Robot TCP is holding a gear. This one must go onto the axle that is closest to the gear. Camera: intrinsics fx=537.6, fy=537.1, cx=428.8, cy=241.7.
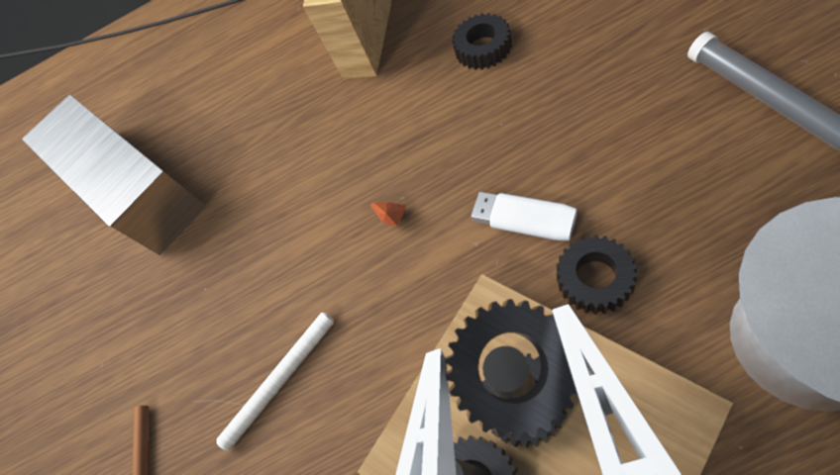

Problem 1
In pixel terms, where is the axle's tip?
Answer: (505, 368)

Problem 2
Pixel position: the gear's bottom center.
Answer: (508, 365)

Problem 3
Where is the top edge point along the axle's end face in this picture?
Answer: (504, 345)

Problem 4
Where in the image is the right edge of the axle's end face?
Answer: (528, 367)

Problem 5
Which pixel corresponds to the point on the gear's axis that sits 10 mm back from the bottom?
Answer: (513, 367)

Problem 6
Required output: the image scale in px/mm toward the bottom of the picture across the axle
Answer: 3.4

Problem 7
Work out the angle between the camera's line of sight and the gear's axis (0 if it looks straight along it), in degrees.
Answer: 7

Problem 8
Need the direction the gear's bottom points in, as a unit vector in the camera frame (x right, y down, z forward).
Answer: [0.03, 0.17, 0.98]

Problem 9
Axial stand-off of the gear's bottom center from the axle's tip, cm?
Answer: Unclear when looking along the axis: probably 0.30 to 2.00 cm. A side view would help.

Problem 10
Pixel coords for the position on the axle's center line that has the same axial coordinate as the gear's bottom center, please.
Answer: (498, 356)

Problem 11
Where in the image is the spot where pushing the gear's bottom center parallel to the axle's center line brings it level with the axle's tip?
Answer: (514, 377)

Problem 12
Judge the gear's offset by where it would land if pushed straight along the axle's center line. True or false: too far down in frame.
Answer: True

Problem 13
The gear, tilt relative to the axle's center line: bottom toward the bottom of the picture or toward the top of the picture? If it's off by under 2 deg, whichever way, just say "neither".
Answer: up

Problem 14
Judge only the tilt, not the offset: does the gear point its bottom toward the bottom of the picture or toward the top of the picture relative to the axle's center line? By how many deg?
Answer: 16 deg up

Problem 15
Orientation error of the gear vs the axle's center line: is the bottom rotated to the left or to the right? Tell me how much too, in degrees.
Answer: 12 deg left

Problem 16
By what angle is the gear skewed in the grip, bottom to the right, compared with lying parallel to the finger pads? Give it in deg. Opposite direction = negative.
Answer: -14
